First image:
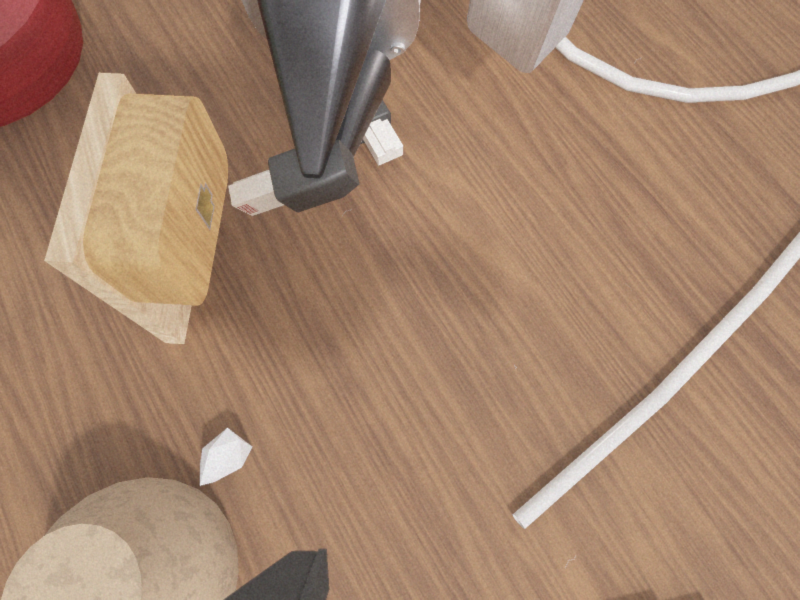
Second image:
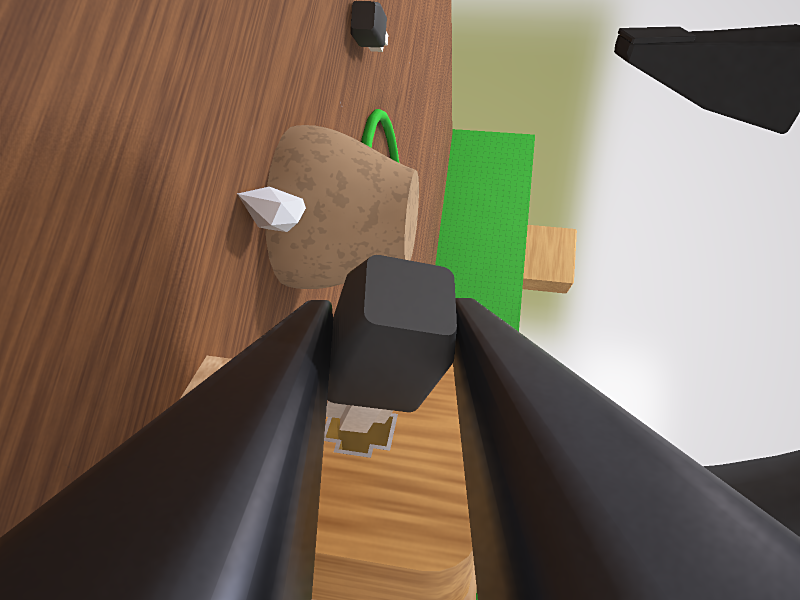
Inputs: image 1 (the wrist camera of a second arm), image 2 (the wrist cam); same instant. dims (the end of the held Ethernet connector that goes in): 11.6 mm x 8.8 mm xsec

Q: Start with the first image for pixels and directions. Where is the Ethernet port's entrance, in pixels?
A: (205, 207)
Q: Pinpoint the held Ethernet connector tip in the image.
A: (240, 201)
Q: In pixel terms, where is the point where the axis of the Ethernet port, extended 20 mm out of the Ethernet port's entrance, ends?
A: (269, 210)
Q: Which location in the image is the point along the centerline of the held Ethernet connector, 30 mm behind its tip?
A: (326, 170)
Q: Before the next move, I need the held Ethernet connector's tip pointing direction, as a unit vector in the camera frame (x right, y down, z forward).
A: [-0.94, 0.27, 0.23]
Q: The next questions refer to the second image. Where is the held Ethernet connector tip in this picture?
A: (354, 403)
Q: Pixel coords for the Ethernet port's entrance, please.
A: (359, 427)
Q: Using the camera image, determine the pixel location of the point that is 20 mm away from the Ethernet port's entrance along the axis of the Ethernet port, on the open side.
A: (354, 357)
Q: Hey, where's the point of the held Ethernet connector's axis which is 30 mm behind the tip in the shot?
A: (396, 322)
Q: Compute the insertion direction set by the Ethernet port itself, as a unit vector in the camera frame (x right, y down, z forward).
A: [0.00, 0.77, 0.64]
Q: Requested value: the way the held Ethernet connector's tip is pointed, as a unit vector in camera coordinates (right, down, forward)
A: [-0.26, 0.54, 0.80]
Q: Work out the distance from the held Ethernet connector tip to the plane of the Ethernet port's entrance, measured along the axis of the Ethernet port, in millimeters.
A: 10 mm
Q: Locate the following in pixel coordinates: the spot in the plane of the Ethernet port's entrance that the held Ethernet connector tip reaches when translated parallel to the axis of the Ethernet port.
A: (357, 437)
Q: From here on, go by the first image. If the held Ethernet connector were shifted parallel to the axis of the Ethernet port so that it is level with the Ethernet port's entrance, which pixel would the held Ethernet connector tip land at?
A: (206, 199)
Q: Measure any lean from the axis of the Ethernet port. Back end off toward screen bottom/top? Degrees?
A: Toward screen top, 20°
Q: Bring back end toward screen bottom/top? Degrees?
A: Toward screen bottom, 20°
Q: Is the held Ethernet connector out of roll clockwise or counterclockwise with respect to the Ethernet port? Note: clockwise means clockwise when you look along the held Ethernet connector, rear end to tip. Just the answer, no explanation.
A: Counterclockwise
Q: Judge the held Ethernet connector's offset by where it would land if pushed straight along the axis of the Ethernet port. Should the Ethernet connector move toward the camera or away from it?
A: toward
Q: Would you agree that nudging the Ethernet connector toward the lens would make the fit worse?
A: No
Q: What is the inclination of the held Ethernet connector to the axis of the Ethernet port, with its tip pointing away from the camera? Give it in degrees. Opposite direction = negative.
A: 10
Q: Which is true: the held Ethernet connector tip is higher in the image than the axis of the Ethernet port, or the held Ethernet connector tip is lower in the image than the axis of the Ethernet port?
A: Higher
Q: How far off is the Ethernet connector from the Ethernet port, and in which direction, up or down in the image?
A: 2 mm up
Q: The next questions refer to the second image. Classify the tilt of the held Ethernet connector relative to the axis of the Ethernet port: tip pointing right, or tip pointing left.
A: Left
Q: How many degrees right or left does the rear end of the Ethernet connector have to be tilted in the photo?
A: 13° left.
